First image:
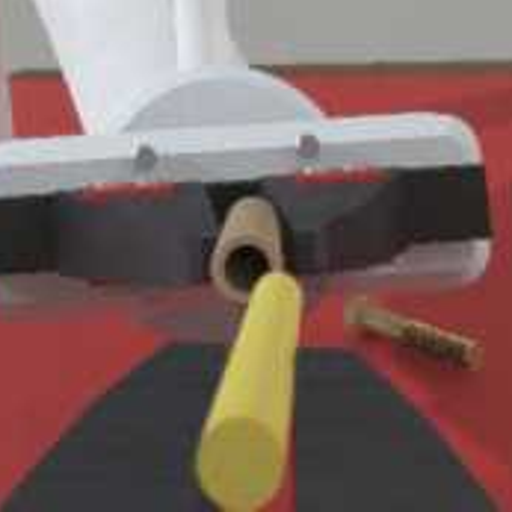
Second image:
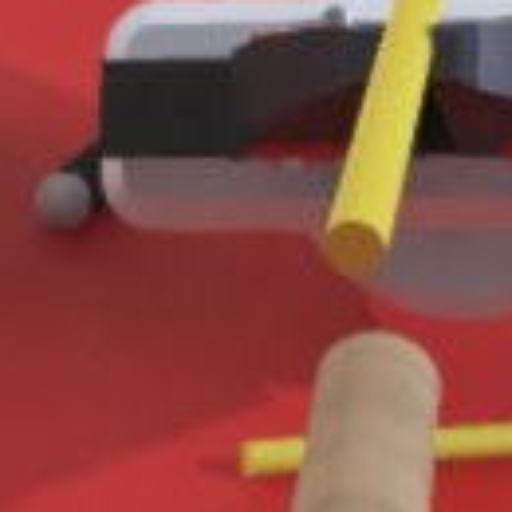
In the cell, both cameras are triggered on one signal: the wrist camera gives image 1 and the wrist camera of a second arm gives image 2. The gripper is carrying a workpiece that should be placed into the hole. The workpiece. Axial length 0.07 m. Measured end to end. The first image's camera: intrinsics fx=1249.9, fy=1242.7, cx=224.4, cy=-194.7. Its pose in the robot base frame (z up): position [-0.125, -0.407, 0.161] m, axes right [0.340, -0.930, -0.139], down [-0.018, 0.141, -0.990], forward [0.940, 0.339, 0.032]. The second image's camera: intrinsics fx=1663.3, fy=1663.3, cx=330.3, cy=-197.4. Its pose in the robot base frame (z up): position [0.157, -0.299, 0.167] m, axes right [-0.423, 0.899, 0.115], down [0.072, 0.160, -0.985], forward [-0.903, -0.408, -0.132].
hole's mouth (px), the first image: [247, 268]
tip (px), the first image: [277, 297]
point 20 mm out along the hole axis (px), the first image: [244, 291]
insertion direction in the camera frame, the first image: [0.03, 0.23, 0.97]
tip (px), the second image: [354, 247]
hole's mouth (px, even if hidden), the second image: [379, 381]
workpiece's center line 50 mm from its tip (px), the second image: [414, 14]
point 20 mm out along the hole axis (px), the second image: [398, 242]
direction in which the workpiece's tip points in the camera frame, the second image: [-0.16, 0.31, -0.94]
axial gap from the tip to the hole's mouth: 20.0 mm
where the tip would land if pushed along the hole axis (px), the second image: [329, 386]
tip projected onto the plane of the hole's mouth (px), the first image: [276, 274]
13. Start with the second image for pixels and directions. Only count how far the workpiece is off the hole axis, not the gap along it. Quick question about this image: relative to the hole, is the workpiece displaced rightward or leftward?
It's displaced leftward.
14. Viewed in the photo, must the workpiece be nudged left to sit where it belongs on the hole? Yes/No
No
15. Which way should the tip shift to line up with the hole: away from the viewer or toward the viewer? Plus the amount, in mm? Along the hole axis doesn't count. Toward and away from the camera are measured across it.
toward, 1.4 mm
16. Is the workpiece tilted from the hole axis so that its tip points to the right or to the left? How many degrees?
left, 2.4 deg
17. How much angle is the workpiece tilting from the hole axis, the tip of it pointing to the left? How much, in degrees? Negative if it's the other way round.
2.4
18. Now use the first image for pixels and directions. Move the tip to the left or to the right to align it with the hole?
left
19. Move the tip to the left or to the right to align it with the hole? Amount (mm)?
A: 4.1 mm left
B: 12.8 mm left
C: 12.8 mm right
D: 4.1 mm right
A
